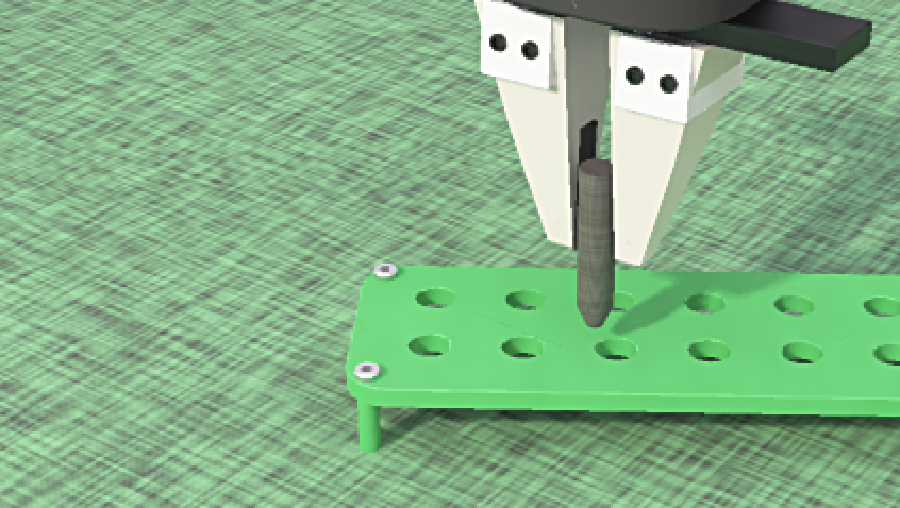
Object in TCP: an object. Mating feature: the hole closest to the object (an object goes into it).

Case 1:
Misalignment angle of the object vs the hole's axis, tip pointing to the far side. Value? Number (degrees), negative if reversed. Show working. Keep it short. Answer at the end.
If it were straight, the object would be seen about 59° from end-on
It's seen about 59° from end-on
Its back end leans 59 - 59 = 0°
Answer: 0
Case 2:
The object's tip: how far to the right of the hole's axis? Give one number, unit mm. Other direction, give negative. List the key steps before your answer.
Tip at (594, 323), hole at (616, 348)
Gap along the axis ≈ 6.1 mm
Pushed straight in, it lands at (593, 345)
Its miss has a component of 22.5 px left
Scale that way ≈ 4.24 px/mm
Offset = 22.5 / 4.24 = 5.3 mm
Answer: -5.3
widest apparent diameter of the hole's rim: 41 px
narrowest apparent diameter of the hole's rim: 22 px
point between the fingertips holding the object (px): (600, 250)
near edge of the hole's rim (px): (616, 359)
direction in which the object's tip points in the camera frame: [-0.03, 0.87, 0.50]
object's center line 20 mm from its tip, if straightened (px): (596, 249)
